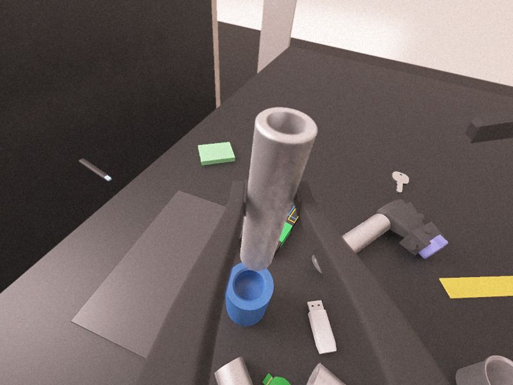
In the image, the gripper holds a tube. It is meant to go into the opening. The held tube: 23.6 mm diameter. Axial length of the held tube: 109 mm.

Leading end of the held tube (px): [256, 255]
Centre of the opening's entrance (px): [249, 283]
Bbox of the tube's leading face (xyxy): [240, 240, 272, 270]
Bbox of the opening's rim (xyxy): [234, 269, 264, 299]
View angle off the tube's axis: 27°
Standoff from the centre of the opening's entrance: 32 mm
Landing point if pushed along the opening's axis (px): [253, 272]
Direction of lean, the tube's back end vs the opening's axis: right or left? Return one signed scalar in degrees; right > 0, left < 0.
1
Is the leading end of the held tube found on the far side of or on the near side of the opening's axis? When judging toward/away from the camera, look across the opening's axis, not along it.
Far side
